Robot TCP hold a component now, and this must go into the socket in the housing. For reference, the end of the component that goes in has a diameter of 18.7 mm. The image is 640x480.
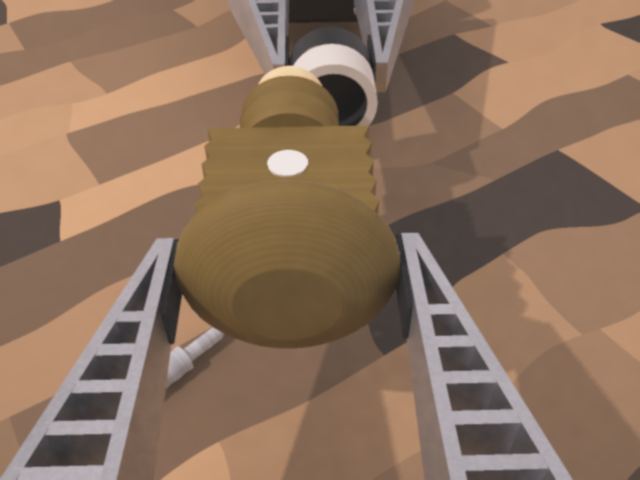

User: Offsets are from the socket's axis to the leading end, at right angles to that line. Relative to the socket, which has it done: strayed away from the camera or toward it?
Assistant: toward
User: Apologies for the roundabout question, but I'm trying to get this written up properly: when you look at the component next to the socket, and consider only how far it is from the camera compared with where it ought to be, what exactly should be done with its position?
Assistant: Move it farther from the camera
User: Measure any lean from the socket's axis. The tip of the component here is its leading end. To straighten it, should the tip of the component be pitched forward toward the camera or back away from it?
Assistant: The tip should be pitched back away from the camera.
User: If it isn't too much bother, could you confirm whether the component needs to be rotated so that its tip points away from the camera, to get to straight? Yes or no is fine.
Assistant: Yes
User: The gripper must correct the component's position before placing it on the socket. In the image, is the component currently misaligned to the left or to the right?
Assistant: To the left
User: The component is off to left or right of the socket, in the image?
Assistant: Left
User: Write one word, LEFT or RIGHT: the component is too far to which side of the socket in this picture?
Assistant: LEFT
